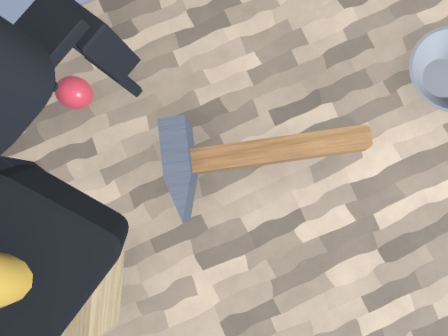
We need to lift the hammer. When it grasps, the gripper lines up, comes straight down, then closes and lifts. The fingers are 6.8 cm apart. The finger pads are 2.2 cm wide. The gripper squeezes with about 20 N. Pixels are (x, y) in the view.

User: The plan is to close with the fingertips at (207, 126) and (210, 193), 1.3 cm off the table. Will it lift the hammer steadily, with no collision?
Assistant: Yes
